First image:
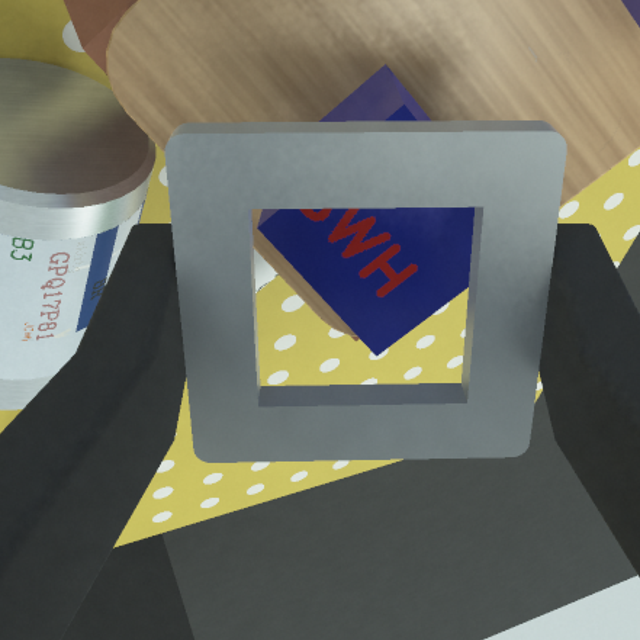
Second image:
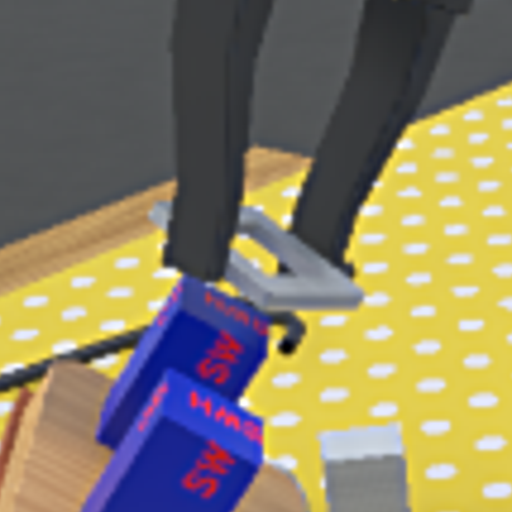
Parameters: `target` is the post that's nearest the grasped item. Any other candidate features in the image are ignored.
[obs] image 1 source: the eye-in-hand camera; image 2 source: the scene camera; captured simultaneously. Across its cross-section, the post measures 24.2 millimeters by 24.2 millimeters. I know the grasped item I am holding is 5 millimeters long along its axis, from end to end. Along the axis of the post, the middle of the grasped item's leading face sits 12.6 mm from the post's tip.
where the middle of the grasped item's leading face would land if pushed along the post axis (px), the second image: (228, 305)
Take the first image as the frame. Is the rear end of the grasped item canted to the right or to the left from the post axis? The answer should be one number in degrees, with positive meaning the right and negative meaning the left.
+1
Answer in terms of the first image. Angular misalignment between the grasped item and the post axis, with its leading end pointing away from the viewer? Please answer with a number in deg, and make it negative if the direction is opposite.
-4
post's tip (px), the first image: (389, 238)
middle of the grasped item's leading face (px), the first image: (362, 294)
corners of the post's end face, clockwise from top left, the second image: (184, 269), (270, 317), (268, 356), (178, 307)
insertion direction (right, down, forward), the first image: [-0.01, -0.38, 0.92]
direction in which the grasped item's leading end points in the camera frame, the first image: [-0.03, -0.45, 0.89]
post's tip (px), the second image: (225, 312)
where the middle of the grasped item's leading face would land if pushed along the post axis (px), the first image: (359, 258)
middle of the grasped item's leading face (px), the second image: (254, 264)
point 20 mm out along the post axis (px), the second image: (268, 245)
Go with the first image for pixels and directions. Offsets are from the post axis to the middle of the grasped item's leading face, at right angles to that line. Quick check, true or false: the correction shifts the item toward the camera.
True
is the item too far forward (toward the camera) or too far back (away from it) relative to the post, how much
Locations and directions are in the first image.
too far back, 2.2 mm
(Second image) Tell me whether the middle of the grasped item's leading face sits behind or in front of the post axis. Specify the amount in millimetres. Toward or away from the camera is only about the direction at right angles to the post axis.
behind, 4.7 mm
